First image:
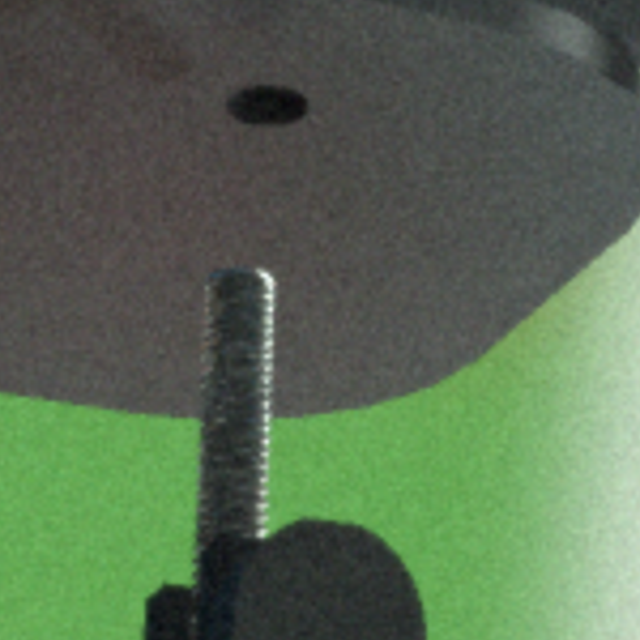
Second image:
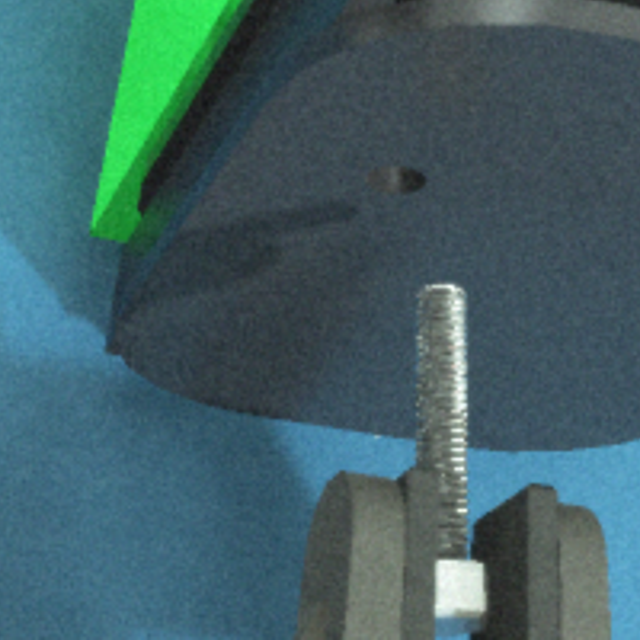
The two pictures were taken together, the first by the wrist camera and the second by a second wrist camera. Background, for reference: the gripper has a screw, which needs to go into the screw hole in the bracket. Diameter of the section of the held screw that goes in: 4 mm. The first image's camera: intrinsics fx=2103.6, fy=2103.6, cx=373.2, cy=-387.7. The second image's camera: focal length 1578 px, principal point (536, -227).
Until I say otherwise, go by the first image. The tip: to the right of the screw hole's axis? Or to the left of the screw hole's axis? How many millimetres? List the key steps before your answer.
Tip at (240, 279), screw hole at (267, 106)
Gap along the axis ≈ 8.8 mm
Pushed straight in, it lands at (246, 138)
Its miss has a component of 19.5 px to the left
Scale that way ≈ 16.87 px/mm
Offset = 19.5 / 16.87 = 1.2 mm
=> left, 1.2 mm
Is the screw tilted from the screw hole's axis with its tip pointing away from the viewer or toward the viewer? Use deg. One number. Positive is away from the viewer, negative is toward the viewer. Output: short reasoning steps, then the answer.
Tip at (240, 279)
10 mm back along its center line: (233, 459)
If it were straight, that would be at (232, 456)
The difference has a component of 2.9 px away from the viewer
At about 6.55 px/mm, that's 2.9 / 6.55 = 0.4 mm
Its back end leans asin(0.4 / 10) = 2° that way, so its tip points toward the viewer
=> -2
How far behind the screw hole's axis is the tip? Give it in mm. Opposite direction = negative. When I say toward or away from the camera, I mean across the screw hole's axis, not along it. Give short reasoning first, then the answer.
The first image: tip at (240, 279), screw hole at (267, 106)
The second image: tip at (440, 293), screw hole at (395, 180)
Let g be the gap along the axis, d the offset away from the first image's camera, and s the offset to the right in the first image
s ≈ -1.2 mm
In the first image it looks 9.7 mm out along the axis: 0.88 g + 0.47 d = 9.7
In the second image it looks 4.1 mm across the axis (right is positive): 1.0 d + 0.01 s = 4.1
Solving: g = 8.8 mm, d = 4.1 mm
=> 4.1
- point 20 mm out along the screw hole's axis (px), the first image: (254, 453)
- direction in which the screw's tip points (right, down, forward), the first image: [0.00, -0.78, 0.62]
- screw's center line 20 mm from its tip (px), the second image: (441, 570)
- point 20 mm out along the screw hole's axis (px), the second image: (379, 434)
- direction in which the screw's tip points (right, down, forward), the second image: [-0.04, -0.75, 0.66]
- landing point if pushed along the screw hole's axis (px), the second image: (445, 189)
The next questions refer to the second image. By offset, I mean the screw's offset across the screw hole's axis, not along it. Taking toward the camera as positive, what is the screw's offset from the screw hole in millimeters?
-1.3 mm
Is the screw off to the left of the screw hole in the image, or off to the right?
It's off to the right.
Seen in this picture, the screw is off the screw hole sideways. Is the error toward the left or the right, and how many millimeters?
Toward the right, 4.0 mm
